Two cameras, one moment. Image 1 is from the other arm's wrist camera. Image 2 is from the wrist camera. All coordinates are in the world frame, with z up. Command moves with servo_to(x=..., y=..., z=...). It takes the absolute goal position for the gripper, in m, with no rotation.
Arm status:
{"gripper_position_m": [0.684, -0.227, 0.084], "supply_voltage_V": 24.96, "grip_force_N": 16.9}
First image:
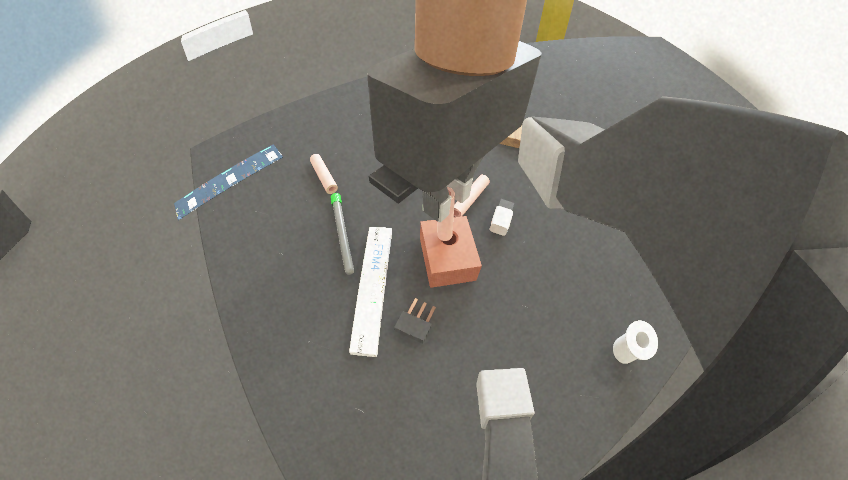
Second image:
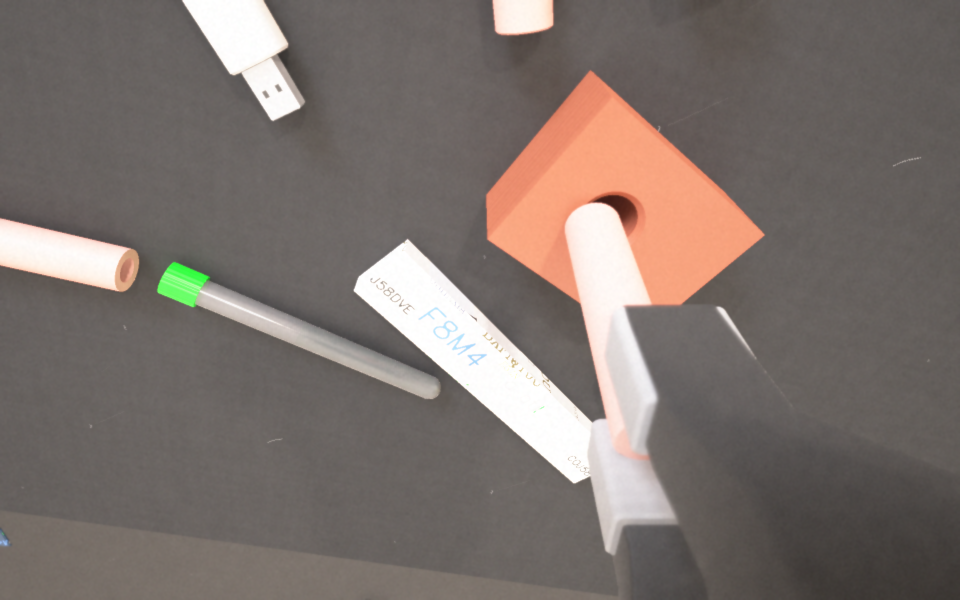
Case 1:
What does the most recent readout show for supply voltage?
24.96 V
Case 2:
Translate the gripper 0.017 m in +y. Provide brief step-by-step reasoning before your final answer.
Now at [0.684, -0.227, 0.084]
Move by [0.000, 0.017, 0.000]
x: 0.684 + 0.000 = 0.684
y: -0.227 + 0.017 = -0.210
z: 0.084 + 0.000 = 0.084
Final answer: servo_to(x=0.684, y=-0.210, z=0.084)
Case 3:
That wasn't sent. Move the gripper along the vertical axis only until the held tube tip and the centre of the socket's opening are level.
servo_to(x=0.684, y=-0.227, z=0.083)
